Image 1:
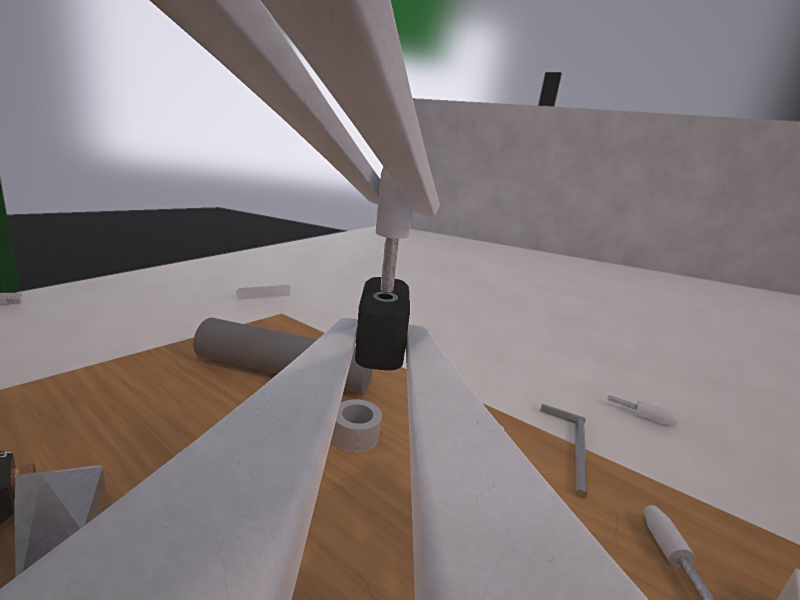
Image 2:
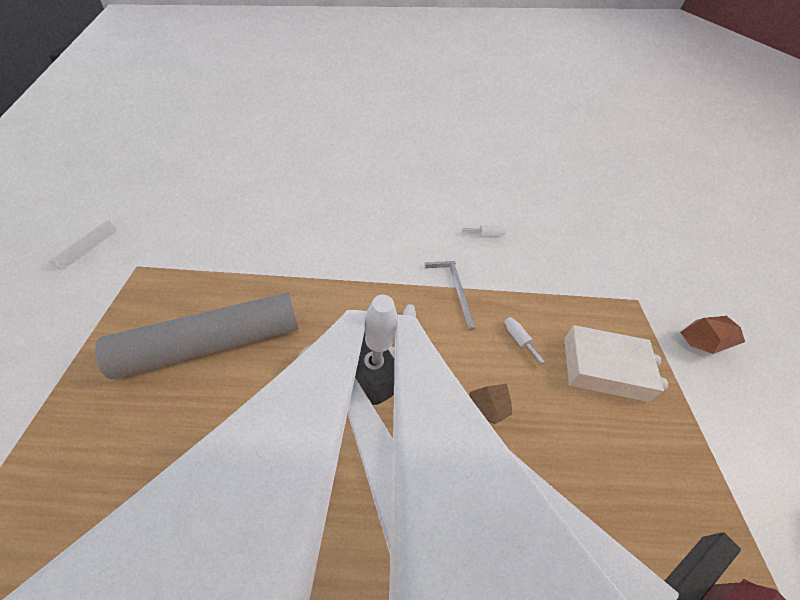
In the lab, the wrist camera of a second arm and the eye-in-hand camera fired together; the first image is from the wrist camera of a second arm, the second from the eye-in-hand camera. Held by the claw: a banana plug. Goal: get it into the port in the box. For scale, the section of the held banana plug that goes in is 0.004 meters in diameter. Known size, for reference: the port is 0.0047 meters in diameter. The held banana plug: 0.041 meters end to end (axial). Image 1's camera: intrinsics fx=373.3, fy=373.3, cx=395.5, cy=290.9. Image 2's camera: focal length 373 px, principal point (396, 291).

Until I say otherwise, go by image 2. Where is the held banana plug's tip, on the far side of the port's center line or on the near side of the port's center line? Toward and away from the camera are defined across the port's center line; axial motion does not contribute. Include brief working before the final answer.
Image 2: tip at (376, 360), port at (374, 360)
Image 1: tip at (386, 291), port at (385, 296)
Let g be the gap along the axis, d the offset away from image 2's camera, and s the offset to the right in image 2
s ≈ 1.0 mm
In image 2 it looks 0.0 mm out along the axis: 0.42 g + 0.91 d - 0.01 s = 0.0
In image 1 it looks 1.6 mm out along the axis: 0.92 g + 0.32 d - 0.23 s = 1.6
Solving: g = 2.4 mm, d = -1.1 mm
So: Near side
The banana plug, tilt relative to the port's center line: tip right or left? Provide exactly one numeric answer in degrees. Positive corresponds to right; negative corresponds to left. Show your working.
Tip at (376, 360)
30 mm back along its center line: (381, 322)
If it were straight, that would be at (381, 322)
The difference has a component of 0.0 px right
At about 3.05 px/mm, that's 0.0 / 3.05 = 0.0 mm
Its rear end leans asin(0.0 / 30) = 0° that way
So: 0
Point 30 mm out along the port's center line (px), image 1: (395, 199)
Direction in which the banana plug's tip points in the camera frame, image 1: [-0.11, 0.92, 0.38]
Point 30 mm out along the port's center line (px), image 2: (378, 322)
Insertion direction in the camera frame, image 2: [-0.09, 0.57, 0.82]
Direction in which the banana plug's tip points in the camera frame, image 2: [-0.09, 0.57, 0.82]
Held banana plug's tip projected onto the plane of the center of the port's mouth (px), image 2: (376, 363)
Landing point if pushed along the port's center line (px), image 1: (385, 298)
